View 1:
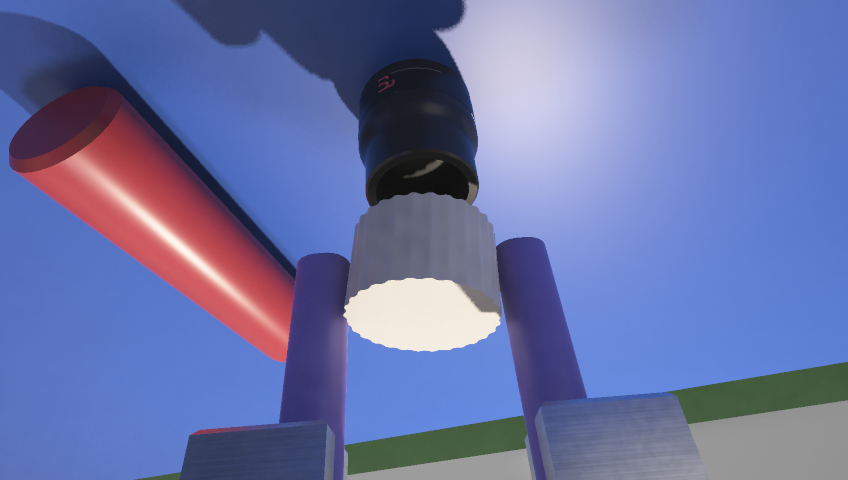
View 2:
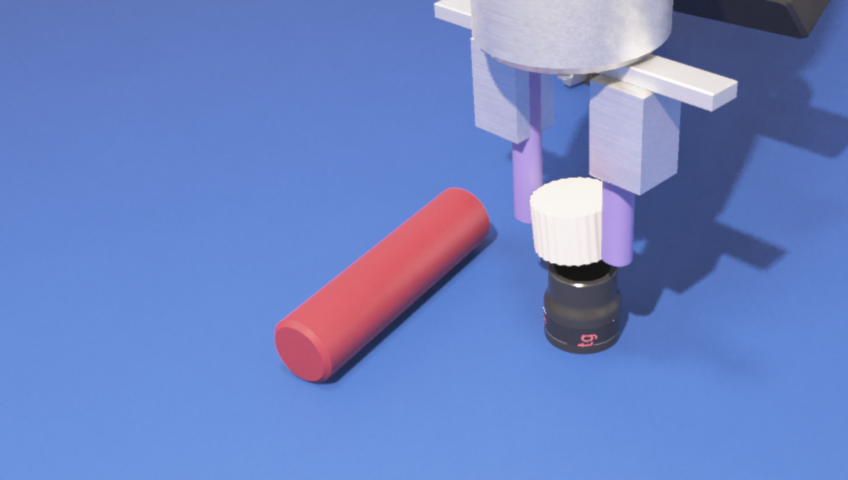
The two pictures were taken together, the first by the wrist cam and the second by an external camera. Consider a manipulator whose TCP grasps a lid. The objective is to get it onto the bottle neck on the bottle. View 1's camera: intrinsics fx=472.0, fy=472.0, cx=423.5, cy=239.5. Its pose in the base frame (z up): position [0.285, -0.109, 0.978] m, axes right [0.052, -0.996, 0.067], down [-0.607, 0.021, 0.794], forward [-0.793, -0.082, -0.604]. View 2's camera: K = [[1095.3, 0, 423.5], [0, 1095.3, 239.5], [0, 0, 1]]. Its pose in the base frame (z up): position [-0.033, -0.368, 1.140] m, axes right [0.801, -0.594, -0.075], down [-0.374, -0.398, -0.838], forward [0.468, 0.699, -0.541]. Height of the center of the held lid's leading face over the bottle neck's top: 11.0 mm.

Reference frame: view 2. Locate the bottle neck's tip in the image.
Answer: x=582, y=265
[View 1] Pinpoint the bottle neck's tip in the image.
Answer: x=422, y=193
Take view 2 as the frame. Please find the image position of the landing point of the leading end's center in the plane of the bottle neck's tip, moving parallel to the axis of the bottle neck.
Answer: x=576, y=268
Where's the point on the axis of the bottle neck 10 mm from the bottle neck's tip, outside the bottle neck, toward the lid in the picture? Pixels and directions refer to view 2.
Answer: x=582, y=243
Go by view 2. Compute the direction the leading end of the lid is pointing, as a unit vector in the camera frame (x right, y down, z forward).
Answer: [0.14, 0.86, 0.49]
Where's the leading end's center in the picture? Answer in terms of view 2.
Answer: x=576, y=243
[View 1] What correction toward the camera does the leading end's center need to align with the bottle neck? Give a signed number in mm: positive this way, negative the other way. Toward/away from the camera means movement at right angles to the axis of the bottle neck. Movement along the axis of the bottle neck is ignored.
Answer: 3.0
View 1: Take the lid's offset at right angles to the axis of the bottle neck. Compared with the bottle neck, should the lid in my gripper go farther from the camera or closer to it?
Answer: It should go closer to the camera.
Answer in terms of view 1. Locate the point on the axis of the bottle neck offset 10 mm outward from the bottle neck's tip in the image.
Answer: x=425, y=227
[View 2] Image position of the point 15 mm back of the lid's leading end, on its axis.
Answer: x=573, y=208
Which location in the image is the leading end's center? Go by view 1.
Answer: x=424, y=239
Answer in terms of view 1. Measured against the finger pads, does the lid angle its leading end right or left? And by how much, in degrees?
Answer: Right, 5 degrees
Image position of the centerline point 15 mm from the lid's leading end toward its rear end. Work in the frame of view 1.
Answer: x=423, y=298
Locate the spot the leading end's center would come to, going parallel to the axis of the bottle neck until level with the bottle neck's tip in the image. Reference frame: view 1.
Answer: x=421, y=202
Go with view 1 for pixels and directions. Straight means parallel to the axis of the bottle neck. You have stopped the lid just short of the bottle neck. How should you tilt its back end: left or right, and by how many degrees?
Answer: Right, 5°
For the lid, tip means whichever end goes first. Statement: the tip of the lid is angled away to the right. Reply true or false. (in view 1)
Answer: true
